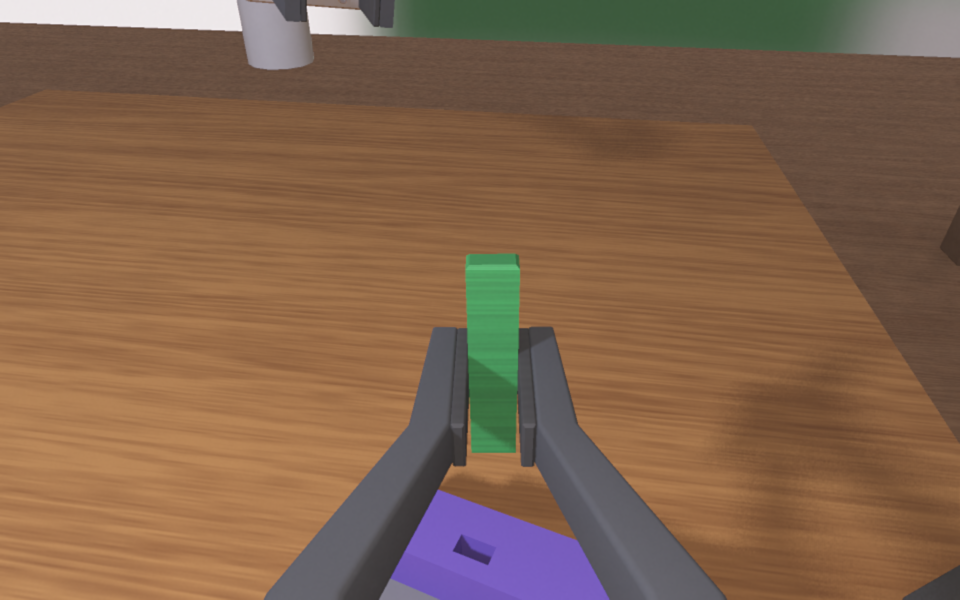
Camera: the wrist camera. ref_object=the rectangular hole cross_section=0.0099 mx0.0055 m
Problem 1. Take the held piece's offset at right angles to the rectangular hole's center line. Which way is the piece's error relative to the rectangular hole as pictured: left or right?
Right
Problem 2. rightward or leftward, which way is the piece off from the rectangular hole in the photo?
rightward
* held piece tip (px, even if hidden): (493,445)
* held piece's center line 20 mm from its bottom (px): (493,376)
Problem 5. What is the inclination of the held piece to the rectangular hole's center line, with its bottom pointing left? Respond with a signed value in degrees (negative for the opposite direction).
-1
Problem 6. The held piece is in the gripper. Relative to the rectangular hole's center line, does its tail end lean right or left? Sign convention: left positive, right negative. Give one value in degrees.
1
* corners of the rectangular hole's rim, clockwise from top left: (461,533), (496,547), (488,565), (452,551)
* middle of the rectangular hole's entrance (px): (474,549)
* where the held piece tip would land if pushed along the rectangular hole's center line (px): (490,551)
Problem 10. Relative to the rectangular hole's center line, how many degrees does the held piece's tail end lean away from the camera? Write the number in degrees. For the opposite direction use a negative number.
0
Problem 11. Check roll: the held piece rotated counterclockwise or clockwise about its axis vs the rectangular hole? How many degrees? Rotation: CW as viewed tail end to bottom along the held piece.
23° counterclockwise
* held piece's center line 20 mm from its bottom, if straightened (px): (495,377)
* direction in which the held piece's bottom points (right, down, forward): [0.02, 0.83, 0.55]
